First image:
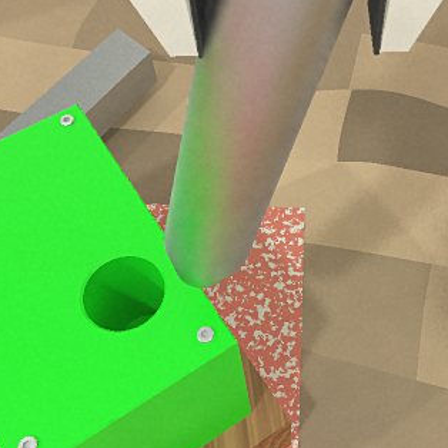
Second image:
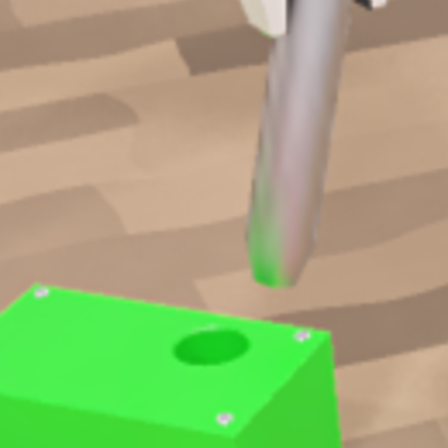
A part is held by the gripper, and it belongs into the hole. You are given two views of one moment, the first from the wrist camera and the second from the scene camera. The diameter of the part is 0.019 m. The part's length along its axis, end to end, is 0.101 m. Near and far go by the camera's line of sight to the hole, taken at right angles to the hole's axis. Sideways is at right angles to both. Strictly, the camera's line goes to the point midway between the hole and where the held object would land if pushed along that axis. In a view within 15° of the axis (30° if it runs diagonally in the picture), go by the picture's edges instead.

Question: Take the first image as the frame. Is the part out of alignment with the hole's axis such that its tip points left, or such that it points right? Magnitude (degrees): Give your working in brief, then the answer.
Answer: Tip at (200, 264)
50 mm back along its center line: (238, 132)
If it were straight, that would be at (165, 123)
The difference has a component of 64.6 px right
At about 5.8 px/mm, that's 64.6 / 5.8 = 11.1 mm
Its top leans asin(11.1 / 50) = 13° that way, so its tip points left
Answer: left, 13 degrees
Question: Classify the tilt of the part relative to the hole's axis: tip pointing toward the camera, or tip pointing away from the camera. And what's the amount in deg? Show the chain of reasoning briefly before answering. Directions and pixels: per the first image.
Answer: Tip at (200, 264)
50 mm back along its center line: (238, 132)
If it were straight, that would be at (165, 123)
The difference has a component of 26.7 px toward the camera
At about 4.52 px/mm, that's 26.7 / 4.52 = 5.9 mm
Its top leans asin(5.9 / 50) = 7° that way, so its tip points away from the camera
Answer: away, 7 degrees
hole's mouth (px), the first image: (123, 291)
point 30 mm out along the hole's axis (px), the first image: (93, 227)
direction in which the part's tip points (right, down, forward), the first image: [-0.23, 0.55, 0.80]
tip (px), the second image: (274, 279)
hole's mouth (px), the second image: (211, 345)
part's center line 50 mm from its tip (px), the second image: (299, 102)
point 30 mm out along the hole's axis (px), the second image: (198, 246)
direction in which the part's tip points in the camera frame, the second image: [-0.18, 0.90, 0.40]
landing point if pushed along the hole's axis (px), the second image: (279, 321)
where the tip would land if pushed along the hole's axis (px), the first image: (206, 289)
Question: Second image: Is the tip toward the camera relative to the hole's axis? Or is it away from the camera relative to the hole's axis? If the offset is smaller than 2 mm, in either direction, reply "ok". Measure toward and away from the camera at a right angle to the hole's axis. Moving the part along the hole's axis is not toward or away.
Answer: away
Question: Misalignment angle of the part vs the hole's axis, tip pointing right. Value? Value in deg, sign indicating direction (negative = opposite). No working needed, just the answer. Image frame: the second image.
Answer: -14
